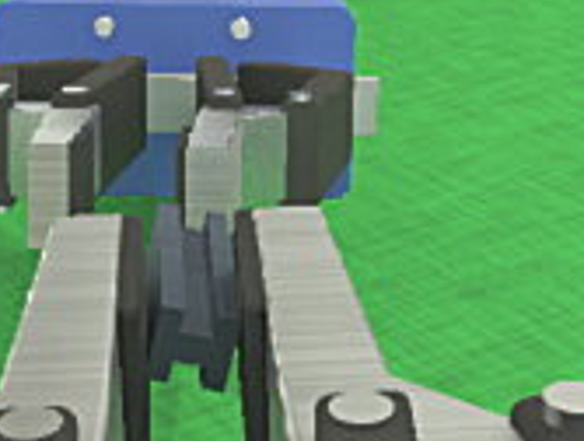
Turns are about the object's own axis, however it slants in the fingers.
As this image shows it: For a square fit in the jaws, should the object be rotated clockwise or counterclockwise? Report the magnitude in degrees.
14° counterclockwise
